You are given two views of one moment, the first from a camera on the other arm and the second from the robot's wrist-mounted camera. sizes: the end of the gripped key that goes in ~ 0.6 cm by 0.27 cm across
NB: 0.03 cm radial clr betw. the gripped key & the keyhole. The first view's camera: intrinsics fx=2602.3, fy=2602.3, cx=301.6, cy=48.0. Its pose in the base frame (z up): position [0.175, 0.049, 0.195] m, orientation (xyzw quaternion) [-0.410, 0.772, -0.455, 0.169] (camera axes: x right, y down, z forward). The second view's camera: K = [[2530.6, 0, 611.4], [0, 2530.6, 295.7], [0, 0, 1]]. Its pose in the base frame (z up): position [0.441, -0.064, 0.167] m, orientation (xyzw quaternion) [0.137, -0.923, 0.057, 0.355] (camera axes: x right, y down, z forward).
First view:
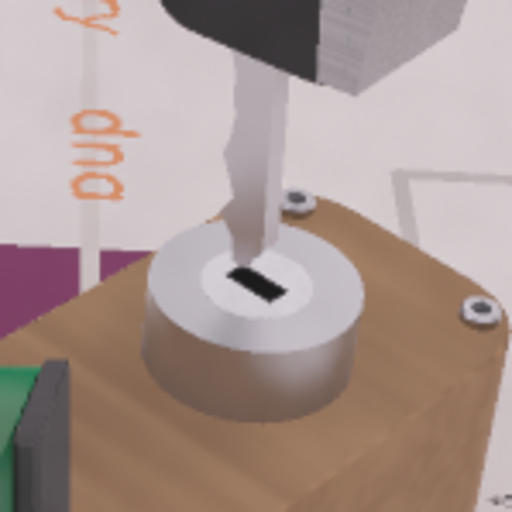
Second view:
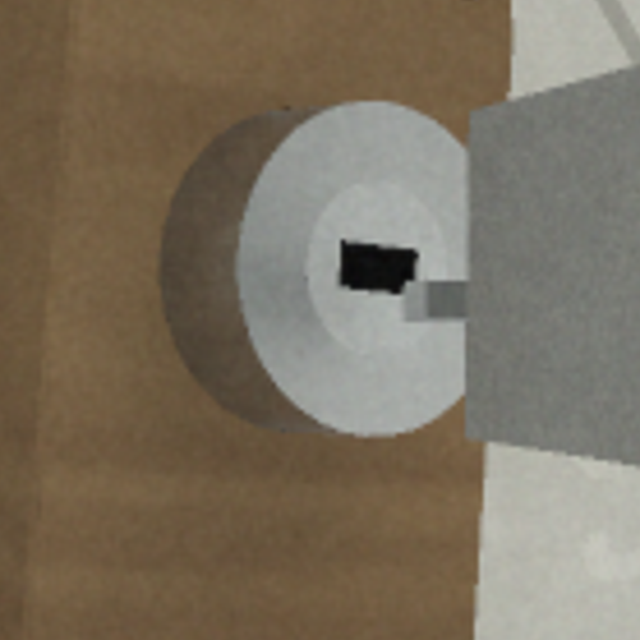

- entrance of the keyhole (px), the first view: (256, 283)
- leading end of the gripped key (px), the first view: (245, 258)
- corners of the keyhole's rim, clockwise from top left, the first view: (223, 275), (243, 263), (289, 291), (269, 304)
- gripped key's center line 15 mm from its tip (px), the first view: (253, 137)
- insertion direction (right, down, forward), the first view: [-0.11, 0.84, 0.53]
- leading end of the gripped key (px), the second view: (415, 302)
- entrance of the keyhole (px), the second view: (378, 268)
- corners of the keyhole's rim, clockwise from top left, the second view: (341, 240), (418, 250), (414, 296), (337, 287)
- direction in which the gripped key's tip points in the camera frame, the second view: [-0.62, 0.01, 0.78]
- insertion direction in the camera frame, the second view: [-0.67, 0.01, 0.74]
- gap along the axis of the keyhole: 4.4 mm
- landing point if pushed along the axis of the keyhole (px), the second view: (375, 302)
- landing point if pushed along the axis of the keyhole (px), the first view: (241, 292)
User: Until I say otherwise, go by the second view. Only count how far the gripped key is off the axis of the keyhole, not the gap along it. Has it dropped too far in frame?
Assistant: Yes
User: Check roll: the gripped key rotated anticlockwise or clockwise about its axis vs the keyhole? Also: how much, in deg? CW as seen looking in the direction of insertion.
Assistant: anticlockwise, 4°
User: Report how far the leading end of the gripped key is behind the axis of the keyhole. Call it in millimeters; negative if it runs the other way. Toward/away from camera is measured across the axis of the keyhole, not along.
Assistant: -0.3
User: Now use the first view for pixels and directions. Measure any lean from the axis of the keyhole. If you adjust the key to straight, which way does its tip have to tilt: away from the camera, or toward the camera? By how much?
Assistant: Away from the camera, 2 degrees
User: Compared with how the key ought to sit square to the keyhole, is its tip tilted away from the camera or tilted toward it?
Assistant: Toward it
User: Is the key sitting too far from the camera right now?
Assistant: No
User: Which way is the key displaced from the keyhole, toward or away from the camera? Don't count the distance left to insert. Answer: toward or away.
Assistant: toward
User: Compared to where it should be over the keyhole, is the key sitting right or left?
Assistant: left
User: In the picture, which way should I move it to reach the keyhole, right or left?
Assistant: right
